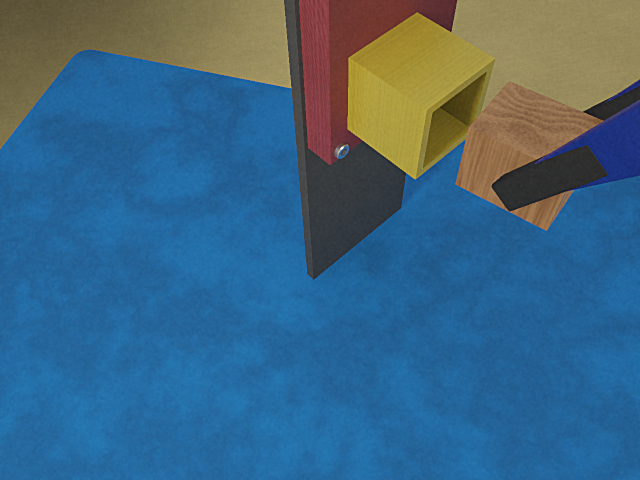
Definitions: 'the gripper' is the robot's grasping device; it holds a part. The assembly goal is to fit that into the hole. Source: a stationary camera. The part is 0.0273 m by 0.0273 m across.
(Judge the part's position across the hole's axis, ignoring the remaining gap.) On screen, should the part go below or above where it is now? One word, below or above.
below
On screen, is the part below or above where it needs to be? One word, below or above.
above
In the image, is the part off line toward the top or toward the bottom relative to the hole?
Toward the top
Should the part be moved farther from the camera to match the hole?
Yes
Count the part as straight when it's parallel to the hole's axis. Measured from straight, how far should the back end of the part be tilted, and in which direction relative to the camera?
5.3°, toward the camera
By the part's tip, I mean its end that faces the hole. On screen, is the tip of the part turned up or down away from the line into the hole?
down
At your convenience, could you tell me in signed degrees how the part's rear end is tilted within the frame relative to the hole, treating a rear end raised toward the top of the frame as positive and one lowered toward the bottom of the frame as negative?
+8.1°
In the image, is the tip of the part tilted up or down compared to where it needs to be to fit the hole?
down
